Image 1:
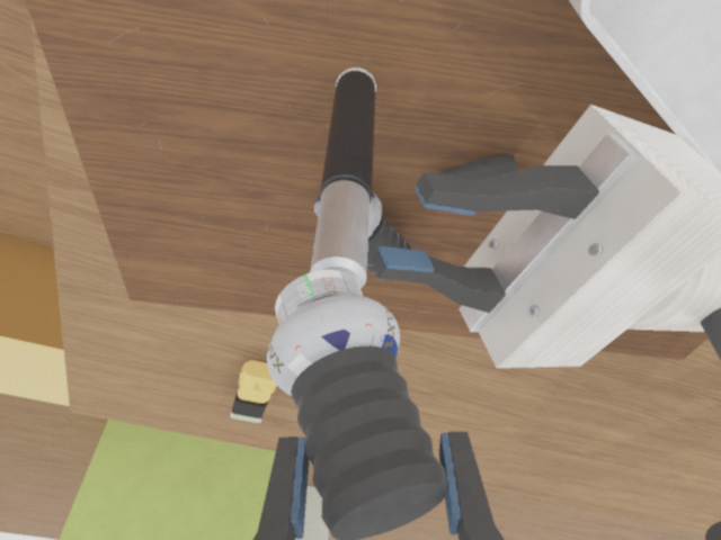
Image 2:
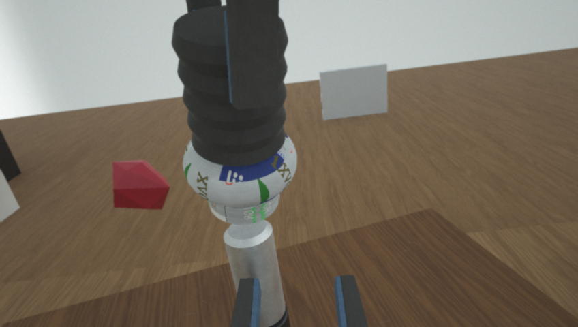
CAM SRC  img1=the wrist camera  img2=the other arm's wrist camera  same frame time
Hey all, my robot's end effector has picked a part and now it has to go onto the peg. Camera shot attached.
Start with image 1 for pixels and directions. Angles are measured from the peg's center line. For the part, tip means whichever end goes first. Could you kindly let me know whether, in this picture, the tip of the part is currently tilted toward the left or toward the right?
The tip is tilted toward the left.
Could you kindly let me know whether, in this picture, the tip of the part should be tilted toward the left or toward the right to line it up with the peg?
The tip should be tilted toward the right.
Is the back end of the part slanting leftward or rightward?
It slants rightward.
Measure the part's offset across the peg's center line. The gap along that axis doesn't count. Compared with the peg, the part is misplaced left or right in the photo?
Left
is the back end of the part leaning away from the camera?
no
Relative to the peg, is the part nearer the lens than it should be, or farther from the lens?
Nearer
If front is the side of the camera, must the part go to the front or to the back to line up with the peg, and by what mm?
To the back, 1.5 mm.
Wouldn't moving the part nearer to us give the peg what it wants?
No
